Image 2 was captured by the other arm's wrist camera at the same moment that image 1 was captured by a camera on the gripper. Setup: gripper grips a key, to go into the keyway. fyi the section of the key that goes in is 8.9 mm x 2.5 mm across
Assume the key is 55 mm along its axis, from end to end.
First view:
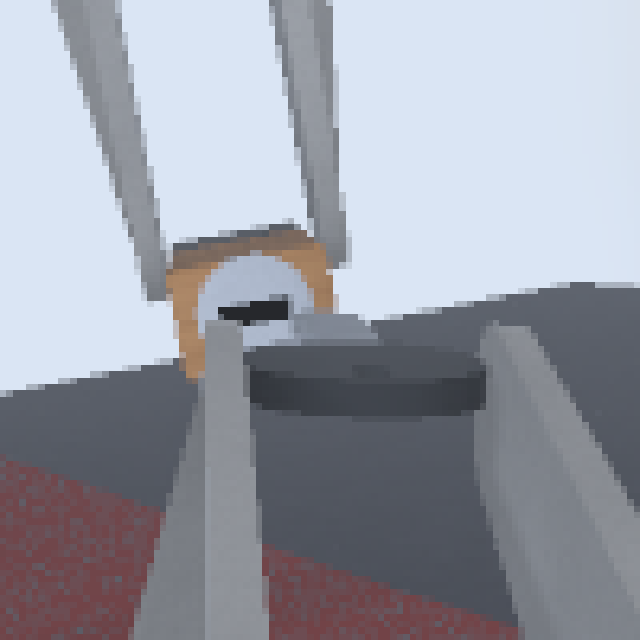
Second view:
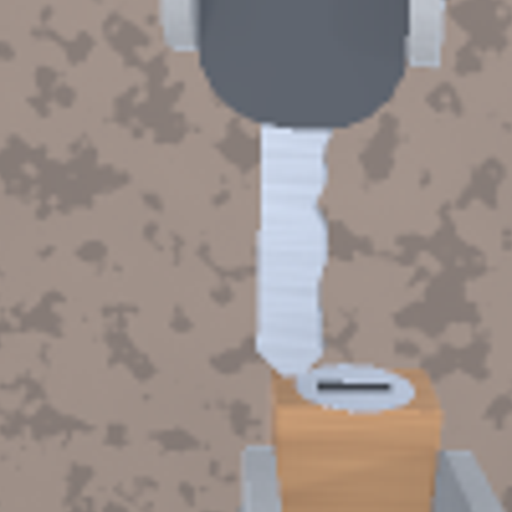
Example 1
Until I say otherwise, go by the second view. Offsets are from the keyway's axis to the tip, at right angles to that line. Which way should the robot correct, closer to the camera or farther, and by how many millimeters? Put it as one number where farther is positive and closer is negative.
-2 mm
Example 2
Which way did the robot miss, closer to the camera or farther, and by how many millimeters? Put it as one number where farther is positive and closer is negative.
+2 mm
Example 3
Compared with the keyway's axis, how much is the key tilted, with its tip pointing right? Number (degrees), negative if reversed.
1
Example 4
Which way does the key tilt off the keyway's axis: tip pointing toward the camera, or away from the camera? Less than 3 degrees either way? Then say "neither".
neither
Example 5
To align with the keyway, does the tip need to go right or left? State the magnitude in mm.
Right, 8 mm
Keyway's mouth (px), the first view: (255, 312)
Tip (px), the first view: (318, 321)
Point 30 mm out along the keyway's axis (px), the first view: (268, 343)
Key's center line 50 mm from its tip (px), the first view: (369, 388)
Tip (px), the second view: (292, 372)
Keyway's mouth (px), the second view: (354, 387)
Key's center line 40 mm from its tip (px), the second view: (303, 52)
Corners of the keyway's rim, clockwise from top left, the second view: (317, 382), (389, 384), (392, 392), (318, 390)
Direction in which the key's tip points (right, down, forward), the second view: [-0.01, 0.89, 0.47]
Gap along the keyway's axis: 1 mm
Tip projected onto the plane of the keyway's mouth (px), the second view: (292, 378)
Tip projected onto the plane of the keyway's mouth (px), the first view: (318, 320)
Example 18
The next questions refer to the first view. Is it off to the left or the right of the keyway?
right
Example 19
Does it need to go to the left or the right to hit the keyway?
left
